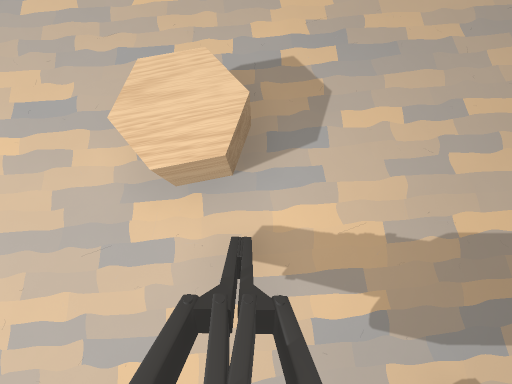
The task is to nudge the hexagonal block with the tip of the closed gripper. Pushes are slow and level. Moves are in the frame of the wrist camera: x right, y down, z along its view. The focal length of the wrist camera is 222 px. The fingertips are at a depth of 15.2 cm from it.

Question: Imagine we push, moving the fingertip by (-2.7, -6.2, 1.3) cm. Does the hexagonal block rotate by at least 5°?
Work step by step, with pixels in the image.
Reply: The push goes from (241, 247) to (206, 159).
In the image, it goes mostly up.
The center of mass is at (189, 122). Projected to the push's height, it's at (194, 131).
The push's line passes through the center of mass.
Pushing up, through the center of mass, slides it with almost no turn.
Answer: No.

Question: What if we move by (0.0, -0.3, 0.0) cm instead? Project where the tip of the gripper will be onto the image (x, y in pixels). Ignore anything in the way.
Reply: (241, 243)
